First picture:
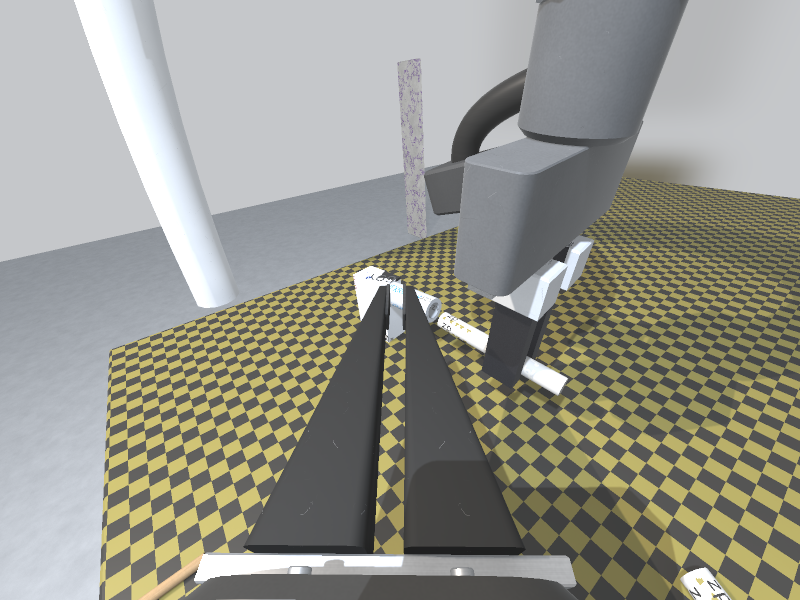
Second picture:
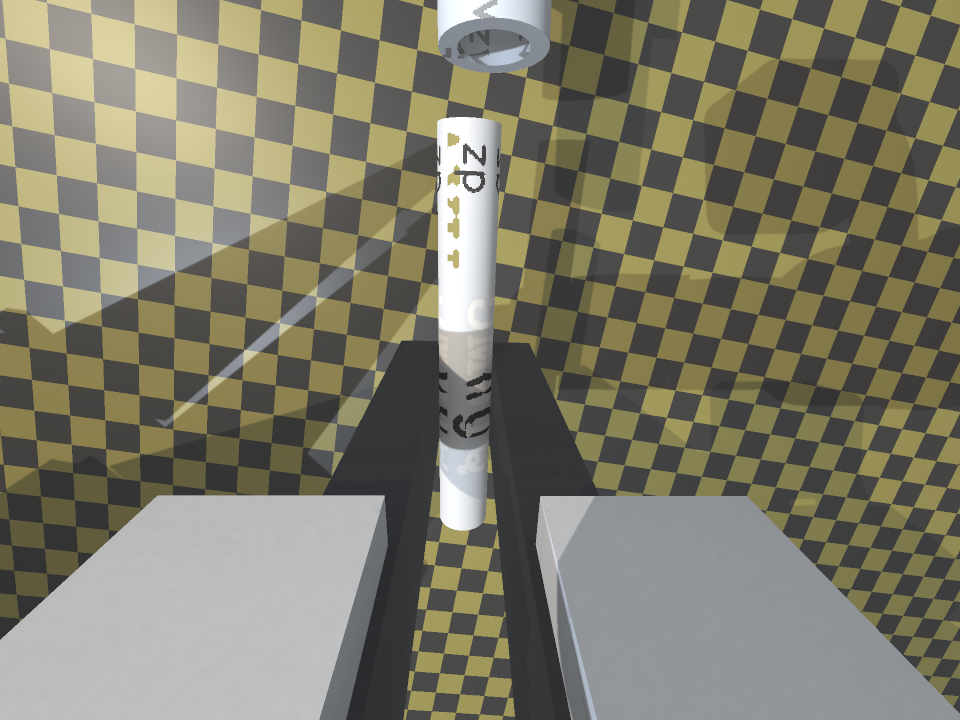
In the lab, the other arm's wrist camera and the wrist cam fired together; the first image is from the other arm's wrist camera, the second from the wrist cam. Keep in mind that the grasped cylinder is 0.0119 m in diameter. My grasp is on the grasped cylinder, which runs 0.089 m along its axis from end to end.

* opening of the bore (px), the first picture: [433, 310]
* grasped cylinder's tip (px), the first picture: [442, 319]
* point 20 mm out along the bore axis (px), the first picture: [455, 319]
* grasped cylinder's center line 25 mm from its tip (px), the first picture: [471, 335]
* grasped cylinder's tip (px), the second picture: [469, 124]
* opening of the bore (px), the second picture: [493, 48]
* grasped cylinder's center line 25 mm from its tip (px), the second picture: [467, 262]
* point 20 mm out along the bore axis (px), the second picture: [492, 172]
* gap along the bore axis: 11.7 mm
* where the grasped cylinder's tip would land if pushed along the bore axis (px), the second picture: [469, 50]
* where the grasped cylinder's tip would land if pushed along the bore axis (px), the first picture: [430, 313]
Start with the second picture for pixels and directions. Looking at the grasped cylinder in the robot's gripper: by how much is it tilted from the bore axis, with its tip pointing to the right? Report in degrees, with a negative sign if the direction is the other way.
+1
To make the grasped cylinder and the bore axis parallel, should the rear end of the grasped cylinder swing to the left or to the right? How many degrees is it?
1° right
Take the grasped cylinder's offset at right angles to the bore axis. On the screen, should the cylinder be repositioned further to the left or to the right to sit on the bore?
It should be repositioned further to the right.
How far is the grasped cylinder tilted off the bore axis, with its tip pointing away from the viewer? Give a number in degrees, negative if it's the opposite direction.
-6
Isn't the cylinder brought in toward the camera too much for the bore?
No
